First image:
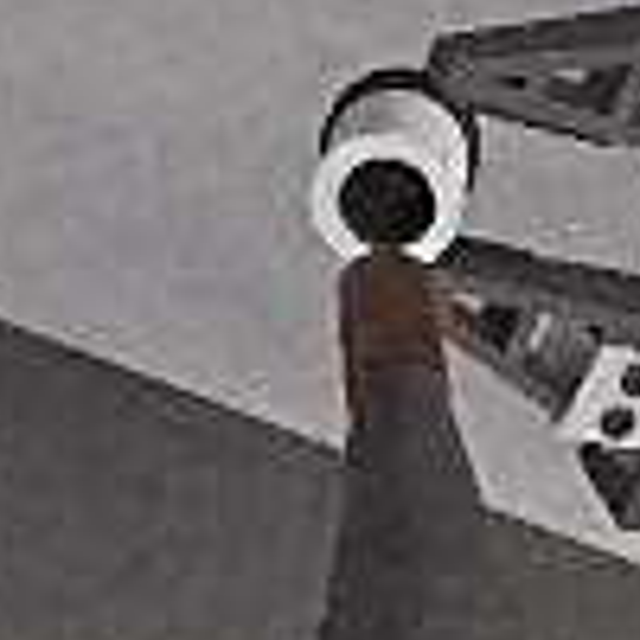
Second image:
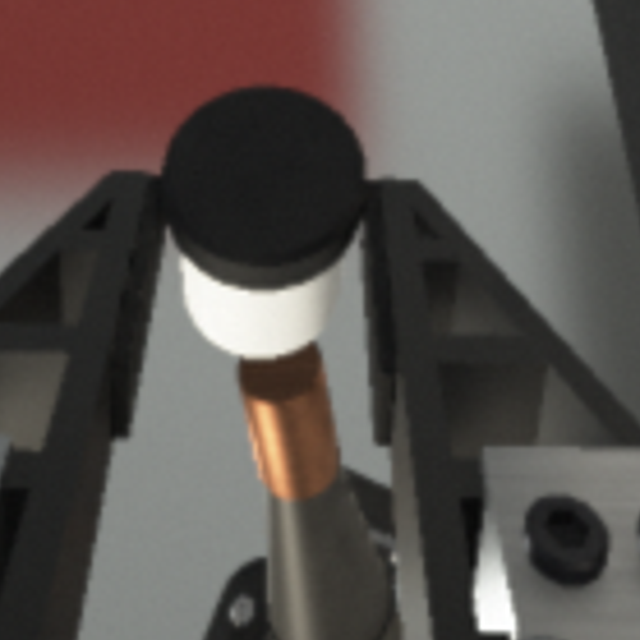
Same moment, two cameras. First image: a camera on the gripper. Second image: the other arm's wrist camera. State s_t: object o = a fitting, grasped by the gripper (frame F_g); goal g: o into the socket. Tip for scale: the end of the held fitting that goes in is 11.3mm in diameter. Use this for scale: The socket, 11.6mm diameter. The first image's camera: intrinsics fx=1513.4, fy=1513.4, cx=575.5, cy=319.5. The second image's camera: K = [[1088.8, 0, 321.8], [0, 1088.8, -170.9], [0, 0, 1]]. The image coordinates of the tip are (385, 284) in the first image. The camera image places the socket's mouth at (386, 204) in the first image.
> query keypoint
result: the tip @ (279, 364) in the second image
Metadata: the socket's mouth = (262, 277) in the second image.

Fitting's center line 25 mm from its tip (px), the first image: (402, 434)
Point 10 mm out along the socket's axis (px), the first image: (378, 234)
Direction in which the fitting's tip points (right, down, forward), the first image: [-0.17, -0.64, 0.75]
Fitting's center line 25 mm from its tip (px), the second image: (305, 485)
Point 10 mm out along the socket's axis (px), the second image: (262, 317)
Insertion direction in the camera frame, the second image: [0.04, -0.76, -0.64]
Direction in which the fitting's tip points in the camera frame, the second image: [-0.13, -0.89, -0.44]
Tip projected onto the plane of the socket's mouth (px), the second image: (282, 298)
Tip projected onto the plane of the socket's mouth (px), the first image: (398, 227)
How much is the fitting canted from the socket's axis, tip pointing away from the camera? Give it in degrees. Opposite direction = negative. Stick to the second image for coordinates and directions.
14
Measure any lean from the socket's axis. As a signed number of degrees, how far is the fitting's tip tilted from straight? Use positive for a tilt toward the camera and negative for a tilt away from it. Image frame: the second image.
-14°
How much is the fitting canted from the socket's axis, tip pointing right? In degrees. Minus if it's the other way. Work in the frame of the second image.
-10
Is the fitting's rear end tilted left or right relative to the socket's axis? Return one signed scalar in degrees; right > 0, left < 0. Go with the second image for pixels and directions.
10
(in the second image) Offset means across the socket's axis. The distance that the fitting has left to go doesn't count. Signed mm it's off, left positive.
-2 mm
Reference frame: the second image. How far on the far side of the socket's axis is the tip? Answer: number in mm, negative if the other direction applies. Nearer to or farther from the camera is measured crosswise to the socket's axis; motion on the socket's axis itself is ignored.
-3
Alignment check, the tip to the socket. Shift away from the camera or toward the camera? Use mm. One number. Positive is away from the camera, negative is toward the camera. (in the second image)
3
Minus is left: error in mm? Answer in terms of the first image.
2 mm
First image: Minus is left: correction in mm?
-2 mm
